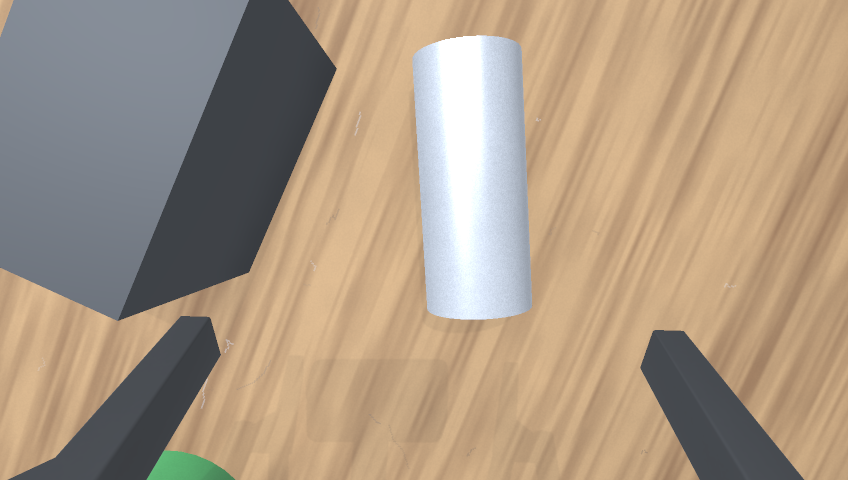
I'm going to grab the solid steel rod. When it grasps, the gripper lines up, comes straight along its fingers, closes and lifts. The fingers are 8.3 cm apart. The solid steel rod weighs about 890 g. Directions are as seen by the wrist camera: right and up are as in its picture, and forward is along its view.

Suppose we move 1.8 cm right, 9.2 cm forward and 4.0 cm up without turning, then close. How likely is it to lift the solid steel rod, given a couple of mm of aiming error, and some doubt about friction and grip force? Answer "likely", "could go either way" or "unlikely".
likely

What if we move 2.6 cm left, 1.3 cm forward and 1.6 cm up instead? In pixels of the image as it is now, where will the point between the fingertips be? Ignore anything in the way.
(311, 257)
